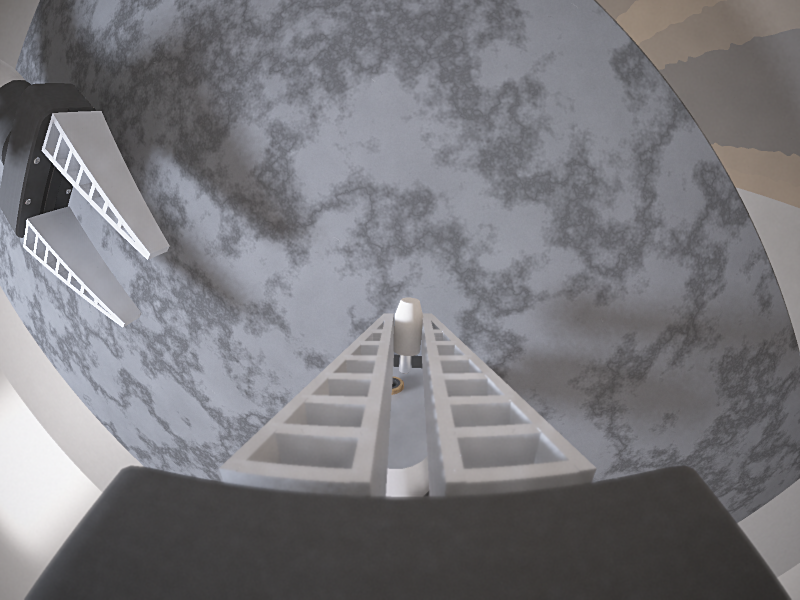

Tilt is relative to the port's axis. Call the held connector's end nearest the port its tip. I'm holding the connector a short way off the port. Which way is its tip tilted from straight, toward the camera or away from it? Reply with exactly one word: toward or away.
toward

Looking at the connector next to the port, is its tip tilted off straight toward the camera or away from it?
Its tip is tilted off toward the camera.

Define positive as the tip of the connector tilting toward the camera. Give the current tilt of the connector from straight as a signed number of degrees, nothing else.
5

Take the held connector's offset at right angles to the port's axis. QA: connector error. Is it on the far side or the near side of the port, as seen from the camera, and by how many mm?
Far side, 3 mm

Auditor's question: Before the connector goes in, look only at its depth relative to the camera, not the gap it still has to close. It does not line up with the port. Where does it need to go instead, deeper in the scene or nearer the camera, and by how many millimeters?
Nearer the camera, 3 mm

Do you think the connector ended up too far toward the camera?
No

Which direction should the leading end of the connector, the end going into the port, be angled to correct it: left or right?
right

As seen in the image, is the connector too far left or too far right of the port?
Too far right
